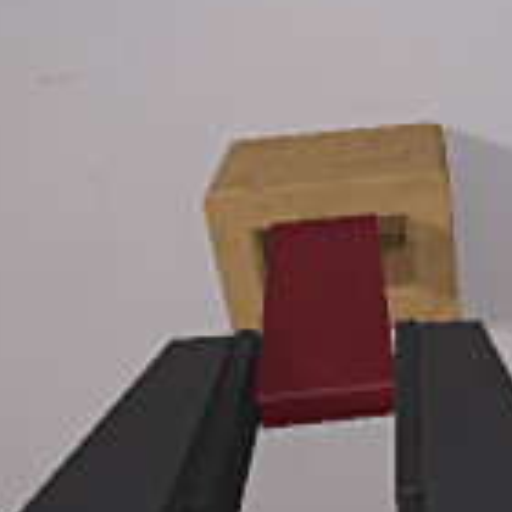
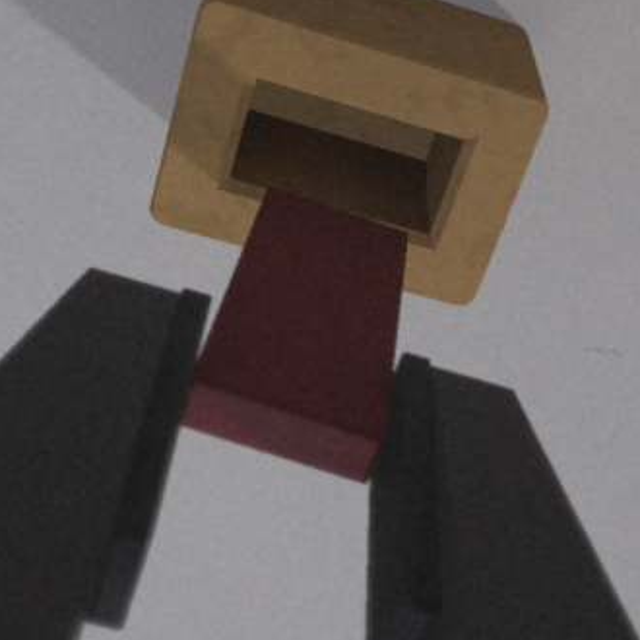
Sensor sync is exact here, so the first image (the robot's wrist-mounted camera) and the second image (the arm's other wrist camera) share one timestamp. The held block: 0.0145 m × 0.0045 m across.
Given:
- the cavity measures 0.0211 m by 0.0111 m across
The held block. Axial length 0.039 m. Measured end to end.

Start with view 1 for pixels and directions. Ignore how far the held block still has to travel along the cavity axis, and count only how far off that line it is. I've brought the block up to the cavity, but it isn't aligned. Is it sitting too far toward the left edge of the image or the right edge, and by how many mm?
The left edge, 2.1 mm

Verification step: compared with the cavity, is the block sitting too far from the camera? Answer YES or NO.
NO

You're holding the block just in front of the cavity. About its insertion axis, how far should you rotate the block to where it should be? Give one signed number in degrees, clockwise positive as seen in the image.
-2°

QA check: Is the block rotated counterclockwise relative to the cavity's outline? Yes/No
No

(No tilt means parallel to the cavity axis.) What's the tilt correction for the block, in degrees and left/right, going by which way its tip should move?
5° right

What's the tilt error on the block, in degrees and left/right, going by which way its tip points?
5° left

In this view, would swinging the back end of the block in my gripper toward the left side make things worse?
No

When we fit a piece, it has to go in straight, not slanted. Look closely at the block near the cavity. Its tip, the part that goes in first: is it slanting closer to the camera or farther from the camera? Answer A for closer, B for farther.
A

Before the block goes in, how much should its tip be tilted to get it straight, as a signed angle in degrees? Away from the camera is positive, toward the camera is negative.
+2°

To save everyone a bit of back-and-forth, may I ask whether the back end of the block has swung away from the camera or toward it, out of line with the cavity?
Away
